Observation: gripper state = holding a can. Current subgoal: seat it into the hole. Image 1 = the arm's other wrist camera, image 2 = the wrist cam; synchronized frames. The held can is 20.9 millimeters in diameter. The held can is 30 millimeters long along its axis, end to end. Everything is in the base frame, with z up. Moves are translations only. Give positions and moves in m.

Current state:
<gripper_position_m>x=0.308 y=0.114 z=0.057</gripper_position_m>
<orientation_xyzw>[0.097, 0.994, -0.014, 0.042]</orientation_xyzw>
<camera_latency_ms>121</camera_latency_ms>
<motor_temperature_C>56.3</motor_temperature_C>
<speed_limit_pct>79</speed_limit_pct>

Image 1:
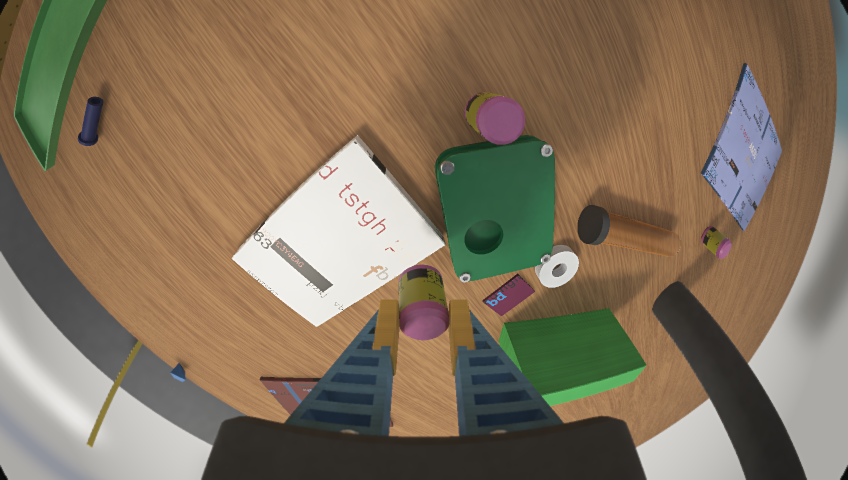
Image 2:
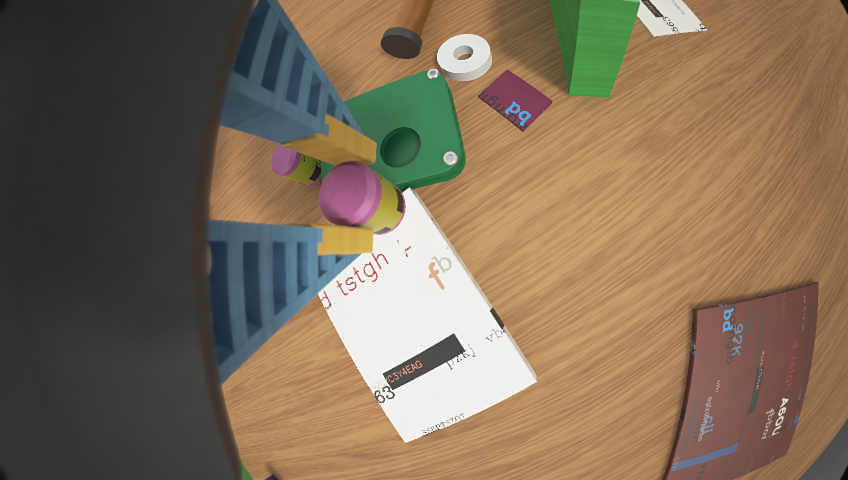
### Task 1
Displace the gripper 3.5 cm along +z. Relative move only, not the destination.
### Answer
x=0.000 y=0.000 z=0.035
